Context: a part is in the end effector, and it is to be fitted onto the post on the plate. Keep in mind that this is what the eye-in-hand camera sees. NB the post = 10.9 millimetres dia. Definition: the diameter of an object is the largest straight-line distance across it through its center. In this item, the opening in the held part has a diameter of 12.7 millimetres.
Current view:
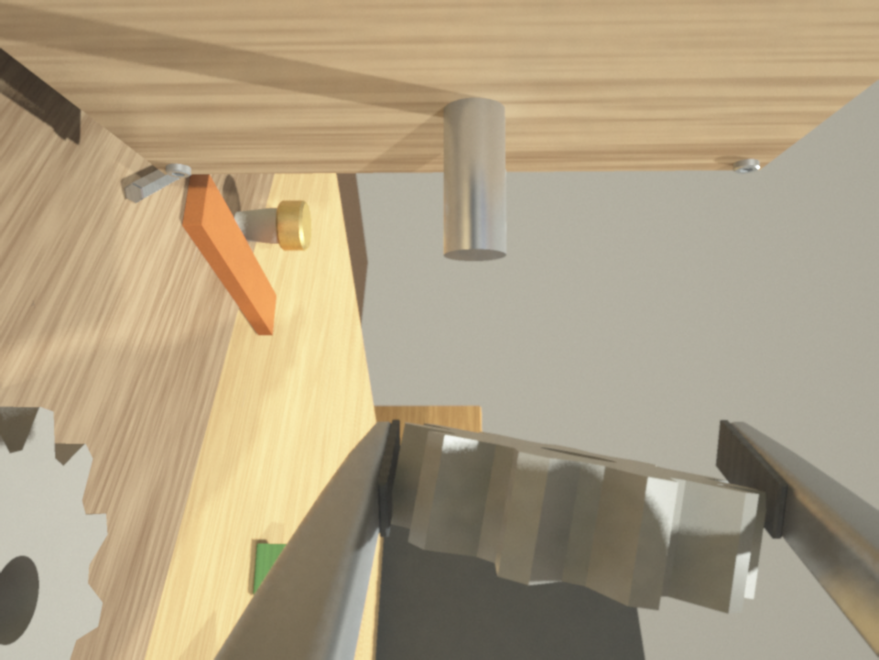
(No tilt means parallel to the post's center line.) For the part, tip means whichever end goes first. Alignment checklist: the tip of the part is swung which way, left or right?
right
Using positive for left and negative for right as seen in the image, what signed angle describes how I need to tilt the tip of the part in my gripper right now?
10°
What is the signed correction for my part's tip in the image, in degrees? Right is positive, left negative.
-10°
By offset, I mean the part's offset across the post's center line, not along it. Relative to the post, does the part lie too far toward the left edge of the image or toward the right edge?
It lies too far toward the right edge.
